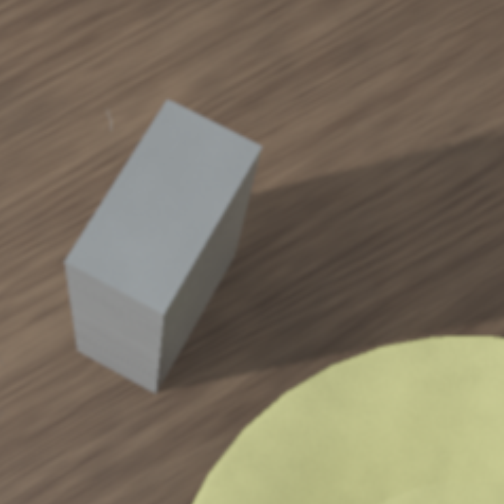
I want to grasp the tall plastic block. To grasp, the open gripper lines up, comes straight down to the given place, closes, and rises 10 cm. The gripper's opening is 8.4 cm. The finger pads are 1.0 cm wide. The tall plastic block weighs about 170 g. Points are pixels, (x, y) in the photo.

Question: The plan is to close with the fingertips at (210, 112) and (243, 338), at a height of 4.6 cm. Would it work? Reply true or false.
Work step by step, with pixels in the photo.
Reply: Way in: clear.
The fingers overlap it by 4.4 cm from their tips.
They meet a corner or a slope.
That's too steep for friction to hold.
Answer: false
